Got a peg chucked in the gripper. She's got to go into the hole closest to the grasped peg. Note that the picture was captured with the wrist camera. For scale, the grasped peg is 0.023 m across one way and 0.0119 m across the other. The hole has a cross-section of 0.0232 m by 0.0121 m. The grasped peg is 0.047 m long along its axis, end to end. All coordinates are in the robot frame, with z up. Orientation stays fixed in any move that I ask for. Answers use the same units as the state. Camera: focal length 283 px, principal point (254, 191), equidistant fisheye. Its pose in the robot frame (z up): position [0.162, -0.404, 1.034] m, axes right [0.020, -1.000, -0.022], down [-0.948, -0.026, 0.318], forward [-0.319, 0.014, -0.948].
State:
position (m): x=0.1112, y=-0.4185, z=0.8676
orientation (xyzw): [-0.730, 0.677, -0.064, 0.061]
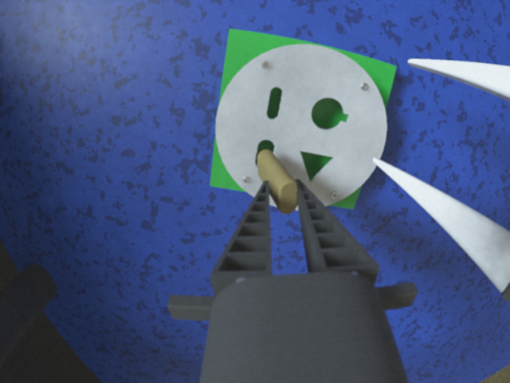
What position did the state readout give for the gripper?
x=0.1112, y=-0.4185, z=0.8676
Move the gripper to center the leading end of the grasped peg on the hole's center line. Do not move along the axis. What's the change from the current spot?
x=0.0030, y=0.0006, z=0.0005
